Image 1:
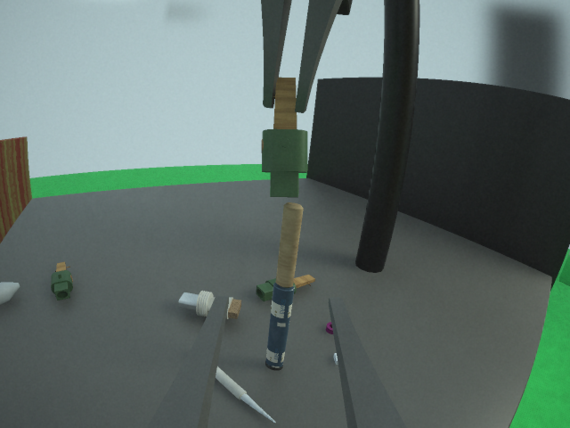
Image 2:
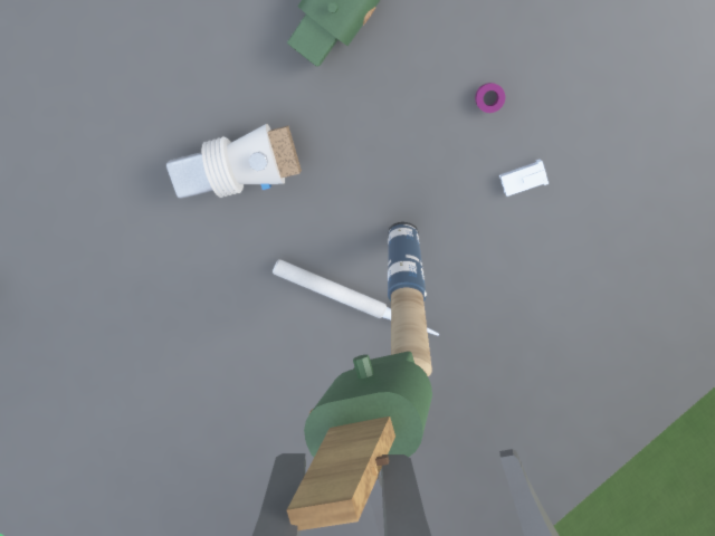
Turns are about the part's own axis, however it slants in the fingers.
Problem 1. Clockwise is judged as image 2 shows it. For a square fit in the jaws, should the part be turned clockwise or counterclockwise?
clockwise
